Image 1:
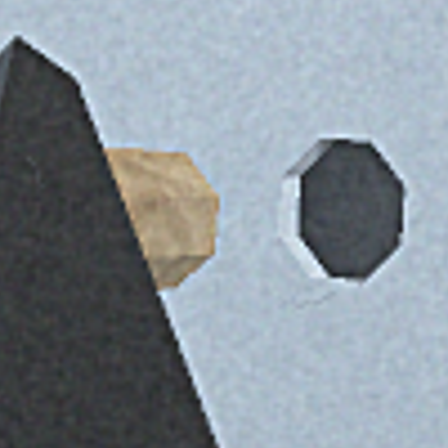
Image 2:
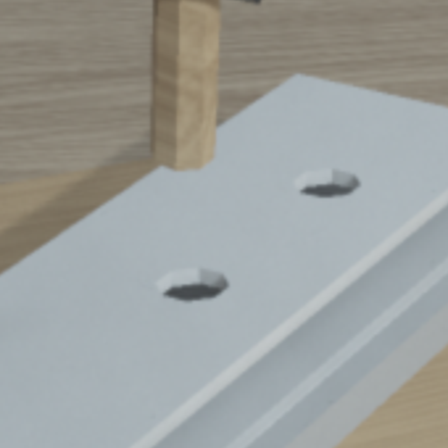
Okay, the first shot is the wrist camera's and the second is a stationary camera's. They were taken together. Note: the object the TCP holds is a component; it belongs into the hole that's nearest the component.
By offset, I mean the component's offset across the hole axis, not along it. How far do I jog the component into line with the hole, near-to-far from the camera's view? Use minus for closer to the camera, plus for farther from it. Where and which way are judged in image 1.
-3.2 mm

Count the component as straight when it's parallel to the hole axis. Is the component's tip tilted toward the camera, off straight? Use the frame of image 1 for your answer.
No.
